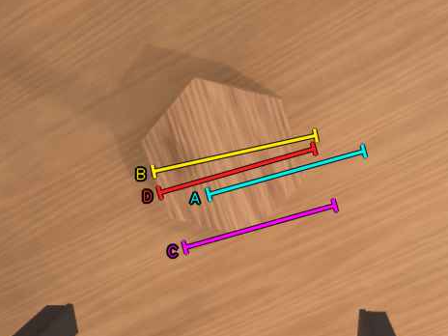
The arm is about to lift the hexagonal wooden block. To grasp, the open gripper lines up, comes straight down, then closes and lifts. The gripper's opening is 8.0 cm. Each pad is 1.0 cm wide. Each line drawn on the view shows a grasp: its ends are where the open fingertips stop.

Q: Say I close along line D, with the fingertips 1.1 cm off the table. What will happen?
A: It's held firmly, and lifts cleanly.
